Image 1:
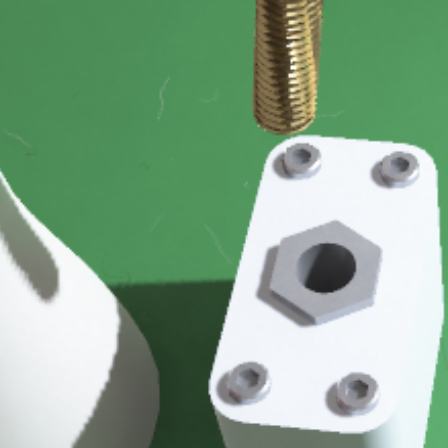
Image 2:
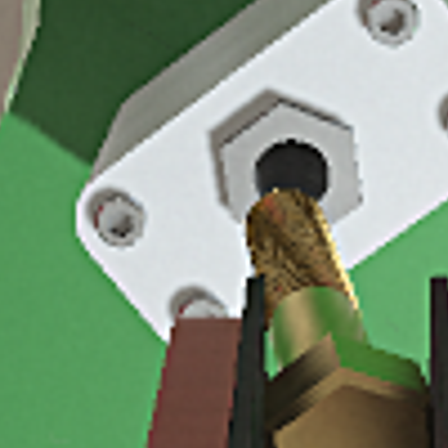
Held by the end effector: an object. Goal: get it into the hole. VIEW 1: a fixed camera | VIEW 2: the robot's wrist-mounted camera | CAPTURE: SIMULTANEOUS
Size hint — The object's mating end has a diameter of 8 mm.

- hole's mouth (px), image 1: (326, 267)
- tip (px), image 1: (284, 113)
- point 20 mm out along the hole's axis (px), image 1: (312, 181)
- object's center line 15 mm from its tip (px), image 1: (288, 27)
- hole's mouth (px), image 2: (291, 176)
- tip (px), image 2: (284, 226)
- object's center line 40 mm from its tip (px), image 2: (342, 418)
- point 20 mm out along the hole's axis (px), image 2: (286, 233)
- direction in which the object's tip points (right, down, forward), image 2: [-0.14, -0.45, 0.88]
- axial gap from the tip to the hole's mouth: 0.0301 m
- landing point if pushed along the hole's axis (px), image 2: (293, 141)
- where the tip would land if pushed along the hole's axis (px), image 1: (307, 250)

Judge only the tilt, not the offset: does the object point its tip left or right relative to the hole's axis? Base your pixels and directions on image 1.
left

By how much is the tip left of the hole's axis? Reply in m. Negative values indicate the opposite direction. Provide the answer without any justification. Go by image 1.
0.0021

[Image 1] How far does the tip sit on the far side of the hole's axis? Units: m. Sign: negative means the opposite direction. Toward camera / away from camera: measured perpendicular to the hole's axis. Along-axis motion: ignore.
0.0035

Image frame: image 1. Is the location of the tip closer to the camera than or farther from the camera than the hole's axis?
farther
